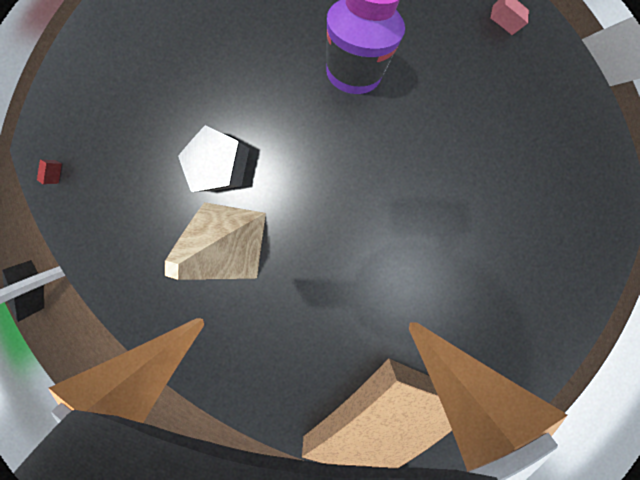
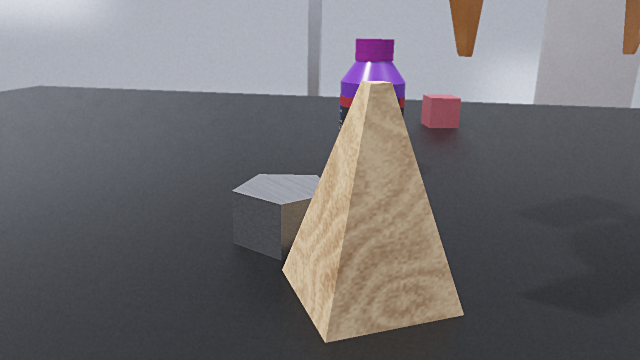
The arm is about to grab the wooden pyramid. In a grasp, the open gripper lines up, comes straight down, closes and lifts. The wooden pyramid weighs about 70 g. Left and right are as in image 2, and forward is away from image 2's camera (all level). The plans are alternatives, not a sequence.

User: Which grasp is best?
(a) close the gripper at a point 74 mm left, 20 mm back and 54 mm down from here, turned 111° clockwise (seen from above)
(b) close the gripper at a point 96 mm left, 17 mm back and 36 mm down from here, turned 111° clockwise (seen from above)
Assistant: (a)
